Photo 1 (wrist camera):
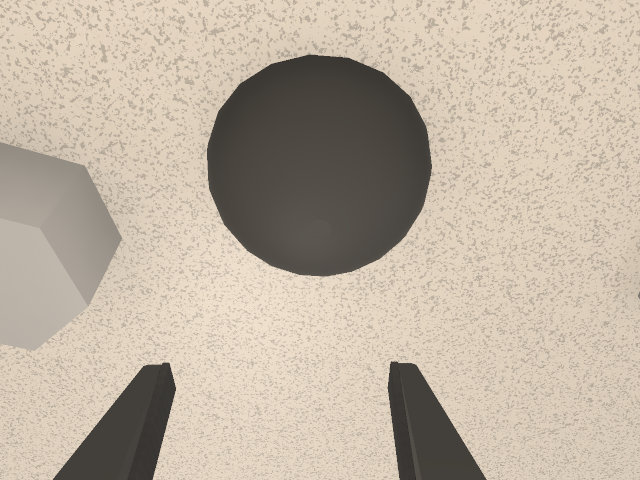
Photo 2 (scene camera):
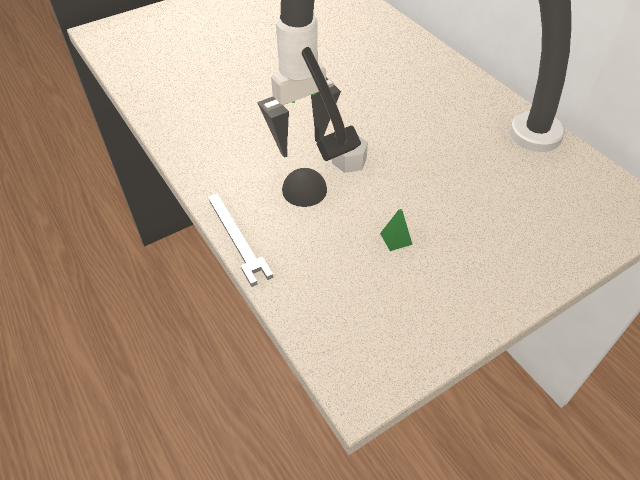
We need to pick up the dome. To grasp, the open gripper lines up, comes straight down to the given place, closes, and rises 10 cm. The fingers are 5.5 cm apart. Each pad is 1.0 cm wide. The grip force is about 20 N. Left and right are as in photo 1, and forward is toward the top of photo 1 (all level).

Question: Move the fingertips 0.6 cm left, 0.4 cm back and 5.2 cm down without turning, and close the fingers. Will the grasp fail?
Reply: Yes

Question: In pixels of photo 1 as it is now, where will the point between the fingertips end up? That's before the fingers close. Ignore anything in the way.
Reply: [272, 258]

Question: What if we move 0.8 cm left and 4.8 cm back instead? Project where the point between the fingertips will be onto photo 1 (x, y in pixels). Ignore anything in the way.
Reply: [263, 477]

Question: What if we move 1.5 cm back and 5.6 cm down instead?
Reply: [291, 275]

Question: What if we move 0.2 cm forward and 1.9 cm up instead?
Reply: [276, 436]
